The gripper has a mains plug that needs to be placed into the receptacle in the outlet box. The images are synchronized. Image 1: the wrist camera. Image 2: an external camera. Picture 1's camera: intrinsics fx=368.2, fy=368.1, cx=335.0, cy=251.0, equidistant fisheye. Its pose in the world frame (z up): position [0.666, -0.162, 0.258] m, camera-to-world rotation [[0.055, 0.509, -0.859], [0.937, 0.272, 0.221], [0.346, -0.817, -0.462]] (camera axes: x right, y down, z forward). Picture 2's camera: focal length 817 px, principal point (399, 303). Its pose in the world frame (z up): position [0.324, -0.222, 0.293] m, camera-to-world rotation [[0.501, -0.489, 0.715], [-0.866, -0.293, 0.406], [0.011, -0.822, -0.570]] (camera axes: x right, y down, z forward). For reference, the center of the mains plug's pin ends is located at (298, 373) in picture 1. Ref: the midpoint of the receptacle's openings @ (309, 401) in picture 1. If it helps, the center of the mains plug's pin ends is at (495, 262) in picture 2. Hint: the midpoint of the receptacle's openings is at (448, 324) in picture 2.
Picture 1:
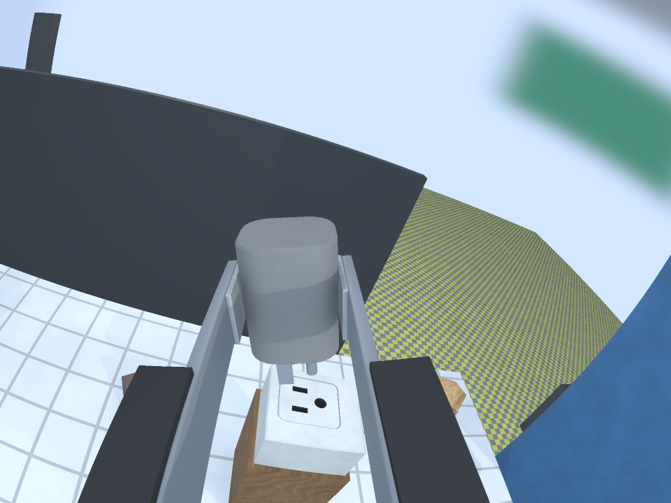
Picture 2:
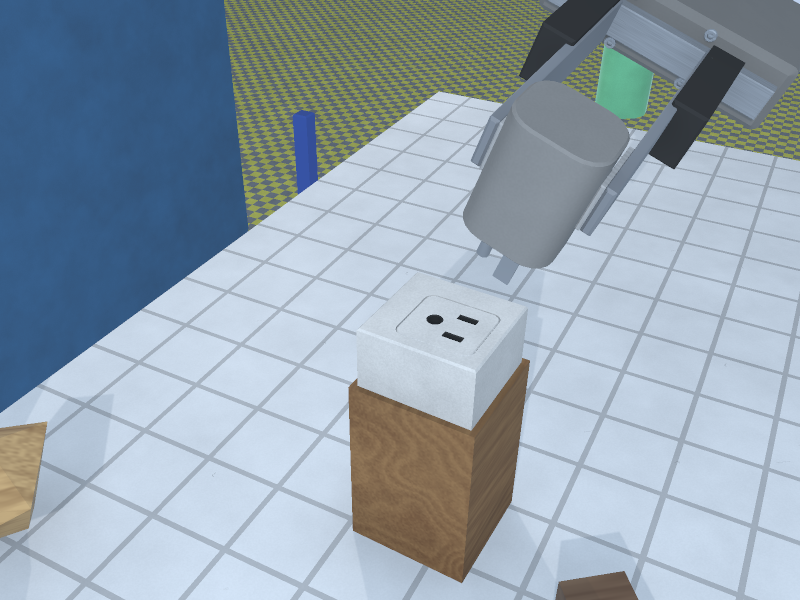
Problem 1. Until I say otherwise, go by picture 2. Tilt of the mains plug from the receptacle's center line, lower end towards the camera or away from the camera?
Away
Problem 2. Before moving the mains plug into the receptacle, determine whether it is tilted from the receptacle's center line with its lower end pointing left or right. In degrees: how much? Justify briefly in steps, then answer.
Lower end at (495, 262)
50 mm back along its center line: (551, 160)
If it were straight, that would be at (508, 131)
The difference has a component of 43.8 px right
At about 3.16 px/mm, that's 43.8 / 3.16 = 13.9 mm
Its rear end leans asin(13.9 / 50) = 16° that way, so its lower end points left
=> Left, 16°
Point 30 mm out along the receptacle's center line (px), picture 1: (329, 364)
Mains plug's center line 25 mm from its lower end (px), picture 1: (294, 327)
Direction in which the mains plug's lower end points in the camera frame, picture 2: [-0.26, 0.60, 0.75]
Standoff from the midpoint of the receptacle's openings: 28.2 mm
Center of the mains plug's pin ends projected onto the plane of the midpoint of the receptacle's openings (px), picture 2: (490, 325)
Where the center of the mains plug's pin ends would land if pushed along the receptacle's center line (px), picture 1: (282, 407)
